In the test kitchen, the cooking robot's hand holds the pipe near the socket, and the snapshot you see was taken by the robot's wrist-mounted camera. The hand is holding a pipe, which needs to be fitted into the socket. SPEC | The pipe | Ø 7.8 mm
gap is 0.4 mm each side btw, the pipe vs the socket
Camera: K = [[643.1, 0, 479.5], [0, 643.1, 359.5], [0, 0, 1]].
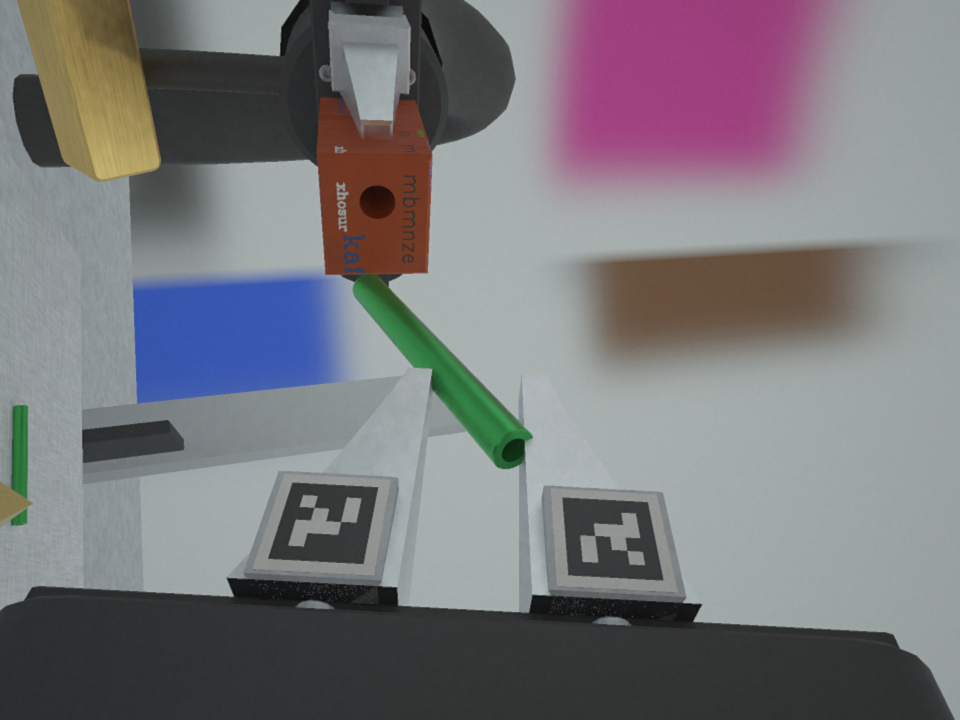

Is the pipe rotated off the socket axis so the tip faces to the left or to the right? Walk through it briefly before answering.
Tip at (367, 288)
50 mm back along its center line: (456, 386)
If it were straight, that would be at (378, 428)
The difference has a component of 81.2 px to the right
At about 5.39 px/mm, that's 81.2 / 5.39 = 15.1 mm
Its back end leans asin(15.1 / 50) = 18° that way, so its tip points to the left
Answer: left
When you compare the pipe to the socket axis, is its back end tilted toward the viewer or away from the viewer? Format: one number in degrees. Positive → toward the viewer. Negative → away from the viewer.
7
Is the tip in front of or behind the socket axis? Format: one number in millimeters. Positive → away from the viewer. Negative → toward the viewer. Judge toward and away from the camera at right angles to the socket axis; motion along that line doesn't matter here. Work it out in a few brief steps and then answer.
Tip at (367, 288), socket at (377, 202)
Gap along the axis ≈ 6.8 mm
Pushed straight in, it lands at (366, 274)
Its miss has a component of 70.9 px away from the viewer
Scale that way ≈ 3.7 px/mm
Offset = 70.9 / 3.7 = 19.2 mm
Answer: 19.2
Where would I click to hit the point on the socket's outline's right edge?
(395, 201)
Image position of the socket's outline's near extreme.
(376, 185)
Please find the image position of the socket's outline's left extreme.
(359, 203)
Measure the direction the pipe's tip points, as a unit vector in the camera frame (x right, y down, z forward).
[-0.46, -0.45, 0.76]
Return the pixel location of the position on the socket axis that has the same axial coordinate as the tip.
(379, 214)
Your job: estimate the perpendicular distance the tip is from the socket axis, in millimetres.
19.7 mm
